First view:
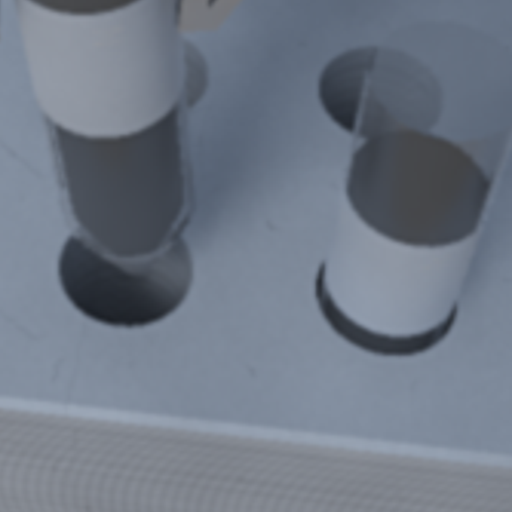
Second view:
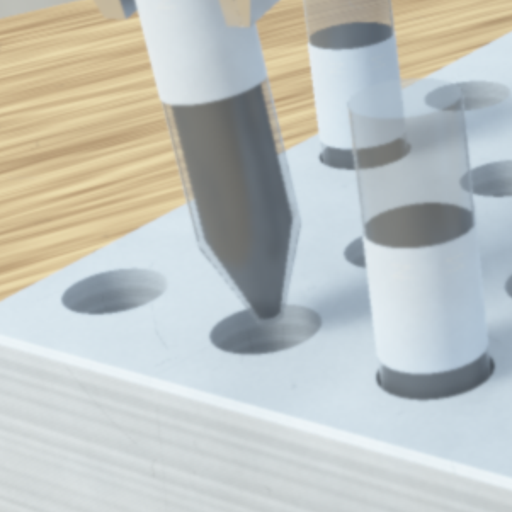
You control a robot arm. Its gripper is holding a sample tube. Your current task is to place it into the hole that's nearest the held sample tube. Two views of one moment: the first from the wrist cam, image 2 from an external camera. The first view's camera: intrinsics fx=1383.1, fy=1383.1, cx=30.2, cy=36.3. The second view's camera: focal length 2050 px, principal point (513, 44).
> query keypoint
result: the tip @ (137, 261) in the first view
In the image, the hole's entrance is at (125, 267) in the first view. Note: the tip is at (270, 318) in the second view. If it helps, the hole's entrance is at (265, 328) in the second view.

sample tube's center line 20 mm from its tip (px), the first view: (124, 174)
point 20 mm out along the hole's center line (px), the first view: (127, 178)
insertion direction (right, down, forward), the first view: [0.04, 0.66, 0.75]
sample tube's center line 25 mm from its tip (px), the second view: (234, 171)
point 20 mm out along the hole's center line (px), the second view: (249, 211)
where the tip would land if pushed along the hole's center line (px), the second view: (272, 331)
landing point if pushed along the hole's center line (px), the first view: (137, 269)

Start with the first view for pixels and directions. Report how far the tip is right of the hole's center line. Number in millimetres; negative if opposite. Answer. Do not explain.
1.5

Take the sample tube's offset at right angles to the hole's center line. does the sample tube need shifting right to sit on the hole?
no

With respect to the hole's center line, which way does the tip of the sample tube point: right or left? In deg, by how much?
5 degrees right

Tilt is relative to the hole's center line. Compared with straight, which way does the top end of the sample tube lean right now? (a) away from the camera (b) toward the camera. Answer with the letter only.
b

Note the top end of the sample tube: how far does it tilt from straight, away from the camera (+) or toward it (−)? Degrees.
-2°
